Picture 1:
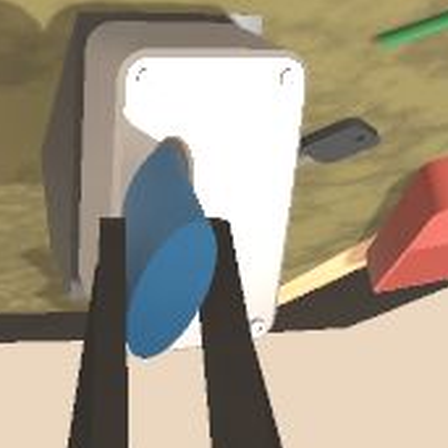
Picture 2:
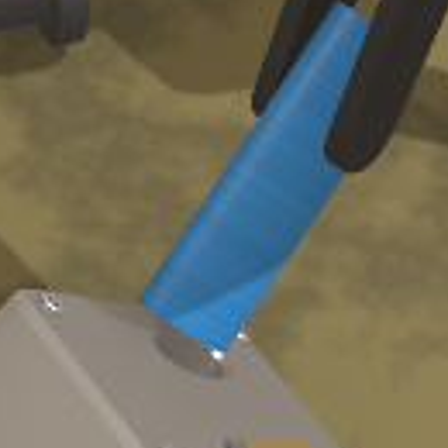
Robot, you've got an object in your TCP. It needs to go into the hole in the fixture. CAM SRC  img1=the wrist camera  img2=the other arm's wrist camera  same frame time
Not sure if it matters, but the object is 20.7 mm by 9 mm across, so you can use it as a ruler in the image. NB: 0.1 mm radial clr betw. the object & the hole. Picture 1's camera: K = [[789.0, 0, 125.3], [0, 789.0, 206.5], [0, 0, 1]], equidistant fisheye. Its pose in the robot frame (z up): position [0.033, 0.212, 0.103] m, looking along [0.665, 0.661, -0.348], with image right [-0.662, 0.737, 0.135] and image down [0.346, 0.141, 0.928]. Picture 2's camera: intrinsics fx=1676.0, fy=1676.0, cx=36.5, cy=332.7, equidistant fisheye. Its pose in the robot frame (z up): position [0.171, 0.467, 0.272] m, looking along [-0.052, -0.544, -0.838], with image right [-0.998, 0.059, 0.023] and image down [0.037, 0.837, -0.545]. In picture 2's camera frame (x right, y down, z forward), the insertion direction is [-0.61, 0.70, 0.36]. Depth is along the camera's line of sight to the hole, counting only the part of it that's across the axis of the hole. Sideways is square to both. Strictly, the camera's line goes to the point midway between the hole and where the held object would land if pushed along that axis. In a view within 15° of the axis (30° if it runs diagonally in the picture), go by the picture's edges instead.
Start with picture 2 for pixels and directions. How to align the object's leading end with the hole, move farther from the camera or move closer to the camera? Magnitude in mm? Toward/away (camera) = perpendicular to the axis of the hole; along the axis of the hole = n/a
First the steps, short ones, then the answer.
Picture 2: leading end at (181, 328), hole at (193, 353)
Picture 1: leading end at (150, 193), hole at (169, 187)
Let g be the gap along the axis, d the offset away from picture 2's camera, and s the offset to the right in picture 2
s ≈ -4.2 mm
In picture 2 it looks 1.8 mm out along the axis: 0.95 g + 0.31 d = 1.8
In picture 1 it looks -1.6 mm out along the axis: 0.47 g - 0.85 d + 0.23 s = -1.6
Solving: g = 1.4 mm, d = 1.5 mm
So: Closer, 1.5 mm
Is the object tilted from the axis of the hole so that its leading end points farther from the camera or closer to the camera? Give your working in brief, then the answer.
If it were straight, the object would be seen about 72° from end-on
It's seen about 86° from end-on
Its tail end leans 86 - 72 = 14° farther from the camera, so its leading end points closer to the camera
So: Closer
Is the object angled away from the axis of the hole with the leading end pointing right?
Yes
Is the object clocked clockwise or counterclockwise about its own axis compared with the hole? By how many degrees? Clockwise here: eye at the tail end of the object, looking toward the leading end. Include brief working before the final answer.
Across its leading end, its midline runs from (140, 303) to (221, 351)
Matched to the hole, that would run from (155, 315) to (206, 339)
So it's rolled about 23° clockwise
So: Clockwise, 23°
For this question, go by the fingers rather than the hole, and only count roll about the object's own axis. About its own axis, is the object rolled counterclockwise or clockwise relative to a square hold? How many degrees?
Clockwise, 24°
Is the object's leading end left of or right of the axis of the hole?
Left
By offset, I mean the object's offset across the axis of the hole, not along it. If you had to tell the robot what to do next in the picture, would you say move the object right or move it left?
I'd say move it right.
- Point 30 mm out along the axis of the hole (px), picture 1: (220, 251)
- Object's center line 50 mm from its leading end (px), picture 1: (166, 273)
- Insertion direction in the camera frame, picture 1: [-0.24, -0.39, 0.89]
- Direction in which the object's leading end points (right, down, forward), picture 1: [-0.02, -0.24, 0.97]
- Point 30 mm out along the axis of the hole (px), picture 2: (316, 220)
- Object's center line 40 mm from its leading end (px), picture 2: (318, 123)
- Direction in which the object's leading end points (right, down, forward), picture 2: [-0.55, 0.83, 0.12]
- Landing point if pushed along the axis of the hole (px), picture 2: (176, 334)
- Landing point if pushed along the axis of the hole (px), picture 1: (148, 190)
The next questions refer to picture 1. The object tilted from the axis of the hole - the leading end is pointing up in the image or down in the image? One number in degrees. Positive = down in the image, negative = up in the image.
9
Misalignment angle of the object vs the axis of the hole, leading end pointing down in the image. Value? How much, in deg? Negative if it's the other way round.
9
